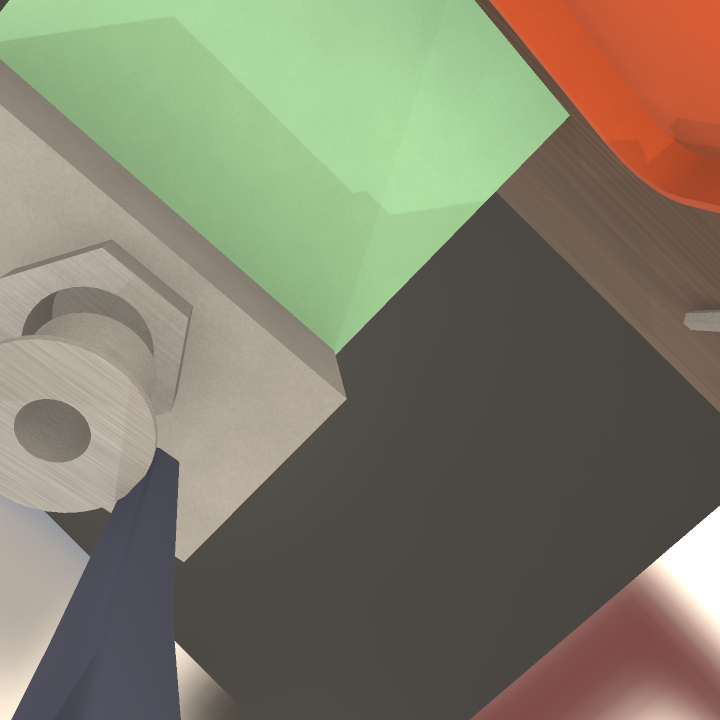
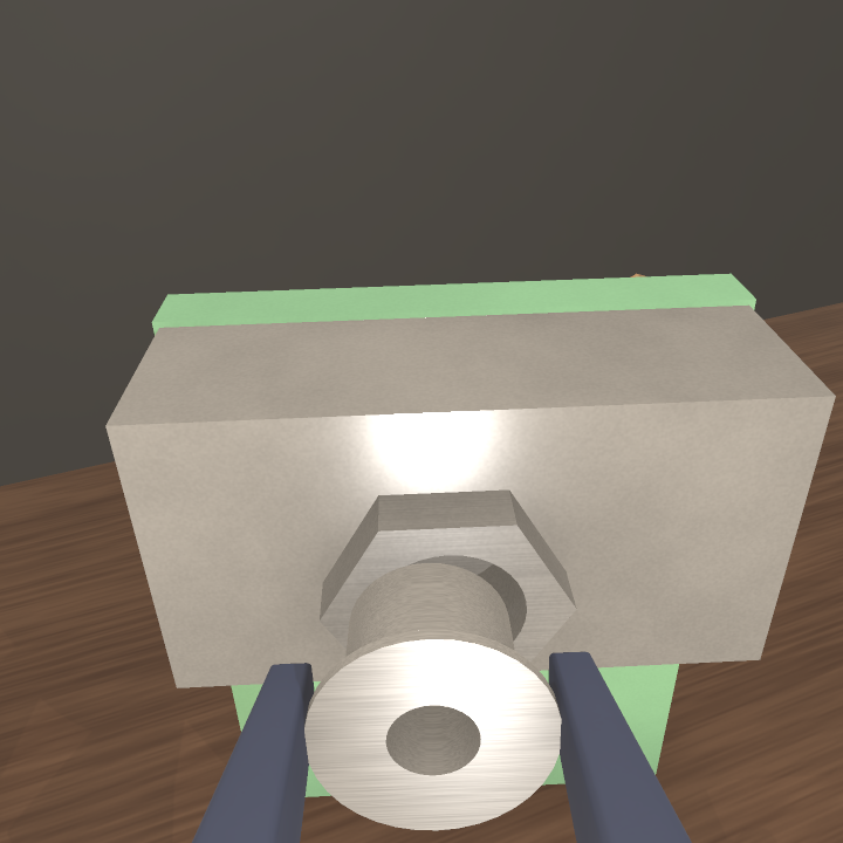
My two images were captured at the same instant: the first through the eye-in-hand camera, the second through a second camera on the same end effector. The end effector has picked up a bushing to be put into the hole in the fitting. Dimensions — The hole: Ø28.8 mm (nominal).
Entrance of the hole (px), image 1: [88, 348]
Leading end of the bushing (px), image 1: [91, 371]
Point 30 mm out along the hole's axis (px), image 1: [48, 400]
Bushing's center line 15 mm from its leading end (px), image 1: [70, 405]
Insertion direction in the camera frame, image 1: [-0.12, -0.34, 0.93]
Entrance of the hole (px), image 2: [448, 615]
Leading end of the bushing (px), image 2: [429, 629]
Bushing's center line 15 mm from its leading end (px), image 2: [431, 691]
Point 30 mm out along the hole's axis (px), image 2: [462, 760]
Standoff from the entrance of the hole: 0.50 cm
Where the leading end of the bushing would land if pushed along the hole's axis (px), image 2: [428, 609]
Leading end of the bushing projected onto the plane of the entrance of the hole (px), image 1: [97, 364]
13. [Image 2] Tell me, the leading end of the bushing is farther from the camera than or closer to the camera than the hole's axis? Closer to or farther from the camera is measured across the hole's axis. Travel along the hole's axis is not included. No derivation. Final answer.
Closer
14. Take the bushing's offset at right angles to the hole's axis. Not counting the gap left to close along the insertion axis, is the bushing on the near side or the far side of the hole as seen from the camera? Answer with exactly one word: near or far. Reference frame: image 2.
near
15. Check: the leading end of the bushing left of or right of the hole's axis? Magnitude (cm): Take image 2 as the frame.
0.36 cm left
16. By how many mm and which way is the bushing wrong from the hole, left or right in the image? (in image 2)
3.6 mm left
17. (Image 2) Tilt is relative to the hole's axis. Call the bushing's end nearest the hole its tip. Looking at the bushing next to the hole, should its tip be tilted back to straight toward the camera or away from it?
Its tip should be tilted back toward the camera.
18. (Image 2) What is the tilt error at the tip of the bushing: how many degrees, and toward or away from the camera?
7° away from the camera
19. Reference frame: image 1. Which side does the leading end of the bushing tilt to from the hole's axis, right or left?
Right
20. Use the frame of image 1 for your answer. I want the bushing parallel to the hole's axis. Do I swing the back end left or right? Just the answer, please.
Right
